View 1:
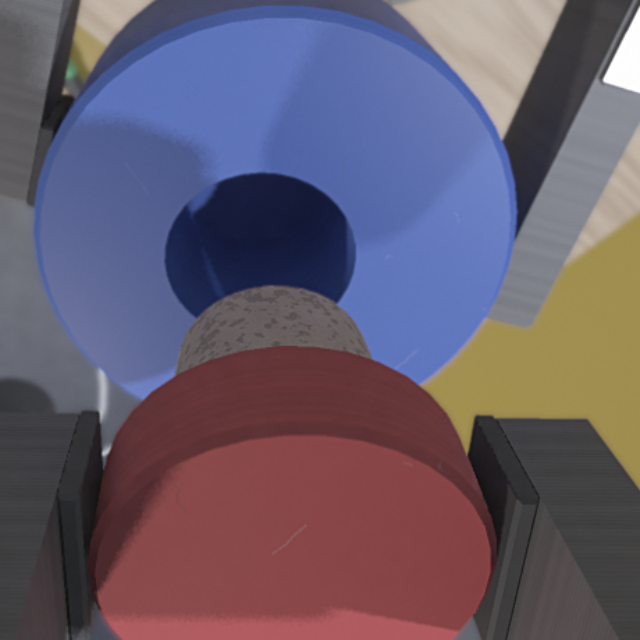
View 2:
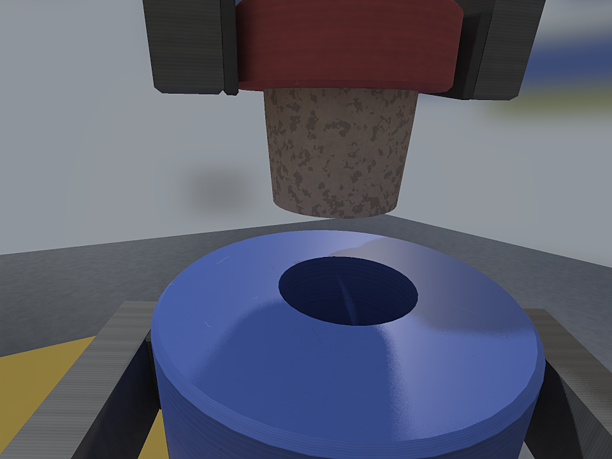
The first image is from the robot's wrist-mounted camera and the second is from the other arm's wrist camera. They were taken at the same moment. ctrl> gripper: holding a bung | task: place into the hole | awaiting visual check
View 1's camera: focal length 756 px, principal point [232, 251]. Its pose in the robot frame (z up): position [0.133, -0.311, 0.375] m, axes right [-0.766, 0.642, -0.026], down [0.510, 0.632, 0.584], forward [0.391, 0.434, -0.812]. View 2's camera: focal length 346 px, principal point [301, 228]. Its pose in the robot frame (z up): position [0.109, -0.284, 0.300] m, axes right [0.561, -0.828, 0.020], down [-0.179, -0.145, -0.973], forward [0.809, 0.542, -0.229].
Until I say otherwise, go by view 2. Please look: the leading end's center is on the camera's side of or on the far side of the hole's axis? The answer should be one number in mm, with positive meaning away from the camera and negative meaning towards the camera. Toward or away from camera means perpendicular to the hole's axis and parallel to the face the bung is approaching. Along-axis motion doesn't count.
6.8
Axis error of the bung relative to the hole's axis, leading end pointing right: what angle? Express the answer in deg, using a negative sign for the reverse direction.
0
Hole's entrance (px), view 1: [260, 260]
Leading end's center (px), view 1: [272, 366]
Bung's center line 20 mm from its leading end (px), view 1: [281, 458]
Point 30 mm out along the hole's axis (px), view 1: [267, 366]
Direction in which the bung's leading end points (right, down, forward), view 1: [-0.01, -0.49, 0.87]
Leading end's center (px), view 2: [334, 199]
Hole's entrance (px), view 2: [346, 284]
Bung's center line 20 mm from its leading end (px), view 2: [338, 114]
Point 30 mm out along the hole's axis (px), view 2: [355, 163]
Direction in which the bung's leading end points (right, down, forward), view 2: [-0.02, 0.94, 0.34]
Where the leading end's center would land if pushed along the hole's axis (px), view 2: [330, 271]
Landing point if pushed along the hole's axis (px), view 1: [267, 298]
